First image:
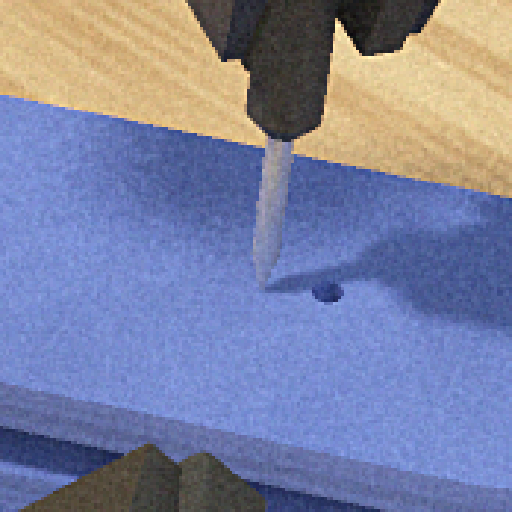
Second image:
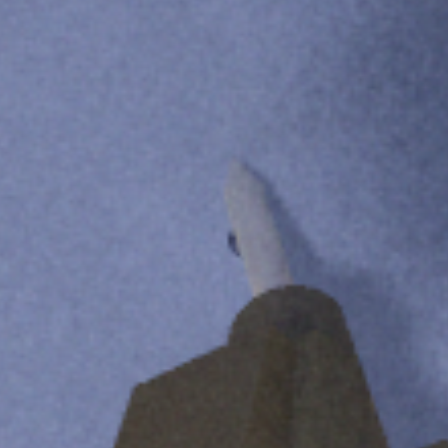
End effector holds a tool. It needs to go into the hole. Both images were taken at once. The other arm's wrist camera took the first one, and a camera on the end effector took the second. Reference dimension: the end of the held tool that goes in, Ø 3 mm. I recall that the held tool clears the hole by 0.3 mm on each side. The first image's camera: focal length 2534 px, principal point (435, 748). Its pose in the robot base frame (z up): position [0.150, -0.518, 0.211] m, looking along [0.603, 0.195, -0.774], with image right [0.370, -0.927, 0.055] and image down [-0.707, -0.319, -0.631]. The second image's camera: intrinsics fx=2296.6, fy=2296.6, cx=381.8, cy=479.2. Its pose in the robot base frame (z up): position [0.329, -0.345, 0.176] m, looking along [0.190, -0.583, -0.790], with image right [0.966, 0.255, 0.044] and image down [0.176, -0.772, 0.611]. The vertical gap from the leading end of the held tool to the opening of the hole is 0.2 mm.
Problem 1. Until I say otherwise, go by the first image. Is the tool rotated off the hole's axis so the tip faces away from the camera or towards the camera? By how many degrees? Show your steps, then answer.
If it were straight, the tool would be seen about 49° from end-on
It's seen about 59° from end-on
Its tail end leans 59 - 49 = 10° away from the camera, so its tip points towards the camera
Answer: Towards, 10 degrees
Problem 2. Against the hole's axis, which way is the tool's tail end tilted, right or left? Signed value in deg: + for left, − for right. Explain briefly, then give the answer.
Tip at (261, 289)
20 mm back along its center line: (282, 124)
If it were straight, that would be at (261, 140)
The difference has a component of 20.9 px right
At about 9.59 px/mm, that's 20.9 / 9.59 = 2.2 mm
Its tail end leans asin(2.2 / 20) = 6° that way, so its tip points left
Answer: -6
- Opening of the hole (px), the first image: (327, 292)
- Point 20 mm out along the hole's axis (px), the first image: (332, 143)
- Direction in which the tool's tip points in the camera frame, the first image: [-0.16, 0.74, 0.65]
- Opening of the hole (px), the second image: (250, 240)
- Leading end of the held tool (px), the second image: (232, 158)
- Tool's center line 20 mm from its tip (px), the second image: (284, 323)
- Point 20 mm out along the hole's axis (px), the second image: (250, 392)
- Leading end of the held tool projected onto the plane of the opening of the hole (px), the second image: (232, 157)
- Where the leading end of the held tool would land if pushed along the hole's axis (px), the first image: (261, 290)
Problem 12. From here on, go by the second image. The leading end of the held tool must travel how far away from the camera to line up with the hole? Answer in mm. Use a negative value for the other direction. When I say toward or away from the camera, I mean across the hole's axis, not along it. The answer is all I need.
7.2
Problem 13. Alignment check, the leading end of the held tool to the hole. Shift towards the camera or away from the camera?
Away
